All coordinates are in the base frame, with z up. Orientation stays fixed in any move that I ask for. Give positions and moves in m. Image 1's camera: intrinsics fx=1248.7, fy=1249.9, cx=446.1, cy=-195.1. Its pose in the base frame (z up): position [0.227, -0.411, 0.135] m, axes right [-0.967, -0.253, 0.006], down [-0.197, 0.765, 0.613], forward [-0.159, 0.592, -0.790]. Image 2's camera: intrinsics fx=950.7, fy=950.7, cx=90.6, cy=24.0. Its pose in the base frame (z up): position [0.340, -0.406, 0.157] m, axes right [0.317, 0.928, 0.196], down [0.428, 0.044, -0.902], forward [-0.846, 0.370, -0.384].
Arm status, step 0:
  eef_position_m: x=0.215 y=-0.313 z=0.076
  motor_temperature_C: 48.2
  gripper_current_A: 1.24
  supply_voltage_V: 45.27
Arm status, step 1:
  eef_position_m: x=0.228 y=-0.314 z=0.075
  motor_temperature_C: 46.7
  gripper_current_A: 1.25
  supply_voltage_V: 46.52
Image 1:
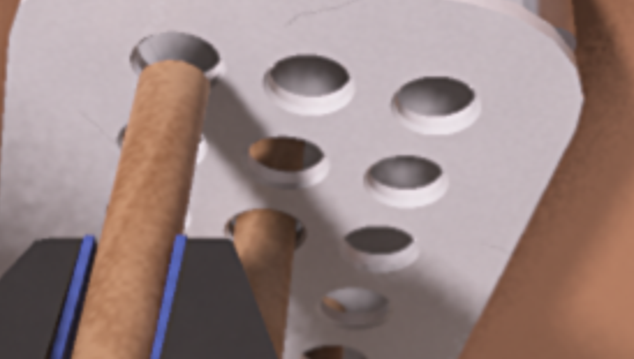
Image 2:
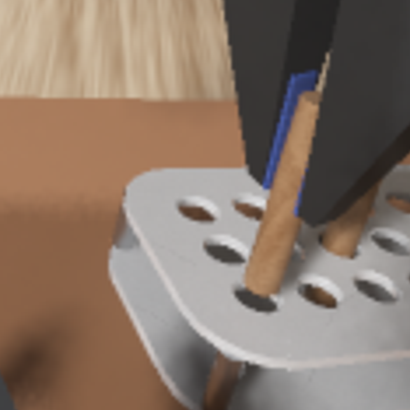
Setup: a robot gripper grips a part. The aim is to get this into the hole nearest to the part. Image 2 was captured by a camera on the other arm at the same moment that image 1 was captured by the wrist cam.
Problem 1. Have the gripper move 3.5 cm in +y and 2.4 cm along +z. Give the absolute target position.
x=0.228 y=-0.279 z=0.099
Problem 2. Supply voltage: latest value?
46.52 V
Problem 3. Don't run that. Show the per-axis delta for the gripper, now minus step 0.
x=0.013 y=-0.001 z=-0.001
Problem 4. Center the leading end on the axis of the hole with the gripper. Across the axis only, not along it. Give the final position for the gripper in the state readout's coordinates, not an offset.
x=0.228 y=-0.314 z=0.075
